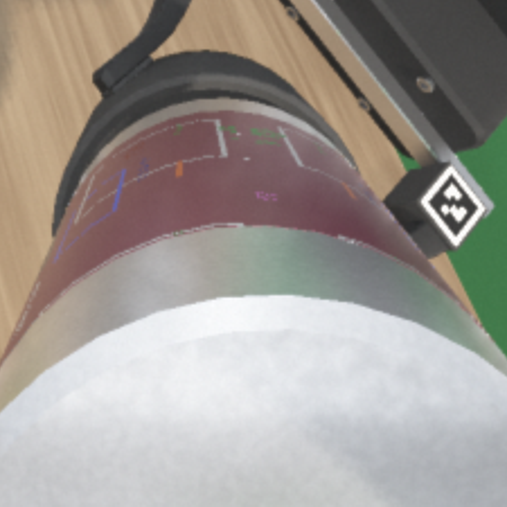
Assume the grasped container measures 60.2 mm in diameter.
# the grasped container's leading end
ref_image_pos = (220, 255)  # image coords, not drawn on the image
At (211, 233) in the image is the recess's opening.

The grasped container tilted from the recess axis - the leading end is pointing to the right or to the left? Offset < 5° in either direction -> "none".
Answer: none
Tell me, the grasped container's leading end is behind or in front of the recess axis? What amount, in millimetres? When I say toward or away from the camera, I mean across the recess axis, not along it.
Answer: in front, 3.3 mm
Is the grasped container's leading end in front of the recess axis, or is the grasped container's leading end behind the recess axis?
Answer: in front
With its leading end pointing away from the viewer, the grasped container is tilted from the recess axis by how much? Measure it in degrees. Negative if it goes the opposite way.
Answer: 0
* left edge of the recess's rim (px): (71, 257)
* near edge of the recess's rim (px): (186, 92)
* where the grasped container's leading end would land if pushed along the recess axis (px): (213, 217)
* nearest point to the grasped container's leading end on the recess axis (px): (218, 273)
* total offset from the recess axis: 3.5 mm
